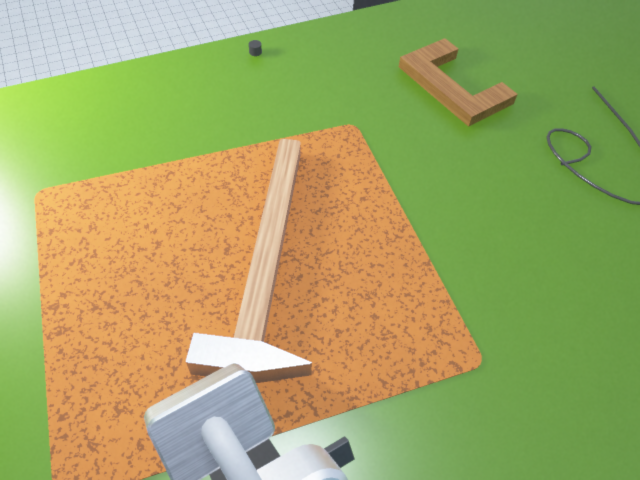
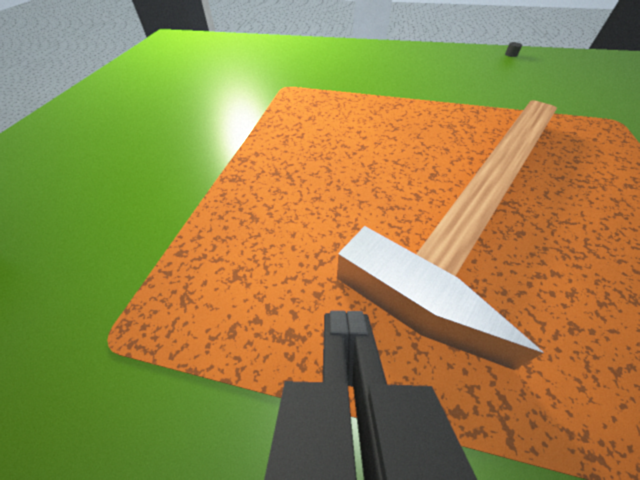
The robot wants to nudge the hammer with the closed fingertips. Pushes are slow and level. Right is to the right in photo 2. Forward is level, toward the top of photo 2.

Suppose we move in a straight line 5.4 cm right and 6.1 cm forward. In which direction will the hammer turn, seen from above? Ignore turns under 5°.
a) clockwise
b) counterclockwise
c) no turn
a

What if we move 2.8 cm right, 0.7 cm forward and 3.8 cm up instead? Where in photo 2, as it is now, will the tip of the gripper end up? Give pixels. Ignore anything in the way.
(421, 281)

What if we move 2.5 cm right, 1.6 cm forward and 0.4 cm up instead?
(393, 300)

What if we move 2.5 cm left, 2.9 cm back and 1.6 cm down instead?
(291, 410)
